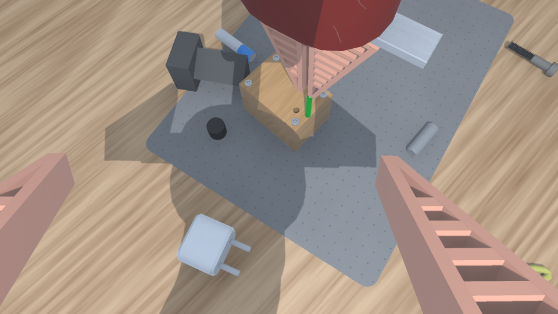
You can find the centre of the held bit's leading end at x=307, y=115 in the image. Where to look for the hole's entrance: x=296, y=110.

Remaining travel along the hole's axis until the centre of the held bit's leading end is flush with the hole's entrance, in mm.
0 mm

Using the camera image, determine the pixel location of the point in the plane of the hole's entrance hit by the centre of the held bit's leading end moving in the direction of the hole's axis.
x=307, y=116

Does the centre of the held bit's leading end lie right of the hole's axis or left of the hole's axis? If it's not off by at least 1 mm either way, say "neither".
Right

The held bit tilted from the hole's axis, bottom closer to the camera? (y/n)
Yes

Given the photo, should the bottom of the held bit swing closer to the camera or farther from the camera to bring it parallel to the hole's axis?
Farther

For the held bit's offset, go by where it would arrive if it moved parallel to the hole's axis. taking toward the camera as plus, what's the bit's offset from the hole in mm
+4 mm

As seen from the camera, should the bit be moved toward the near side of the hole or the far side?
far

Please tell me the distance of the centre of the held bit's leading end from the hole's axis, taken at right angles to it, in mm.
10 mm
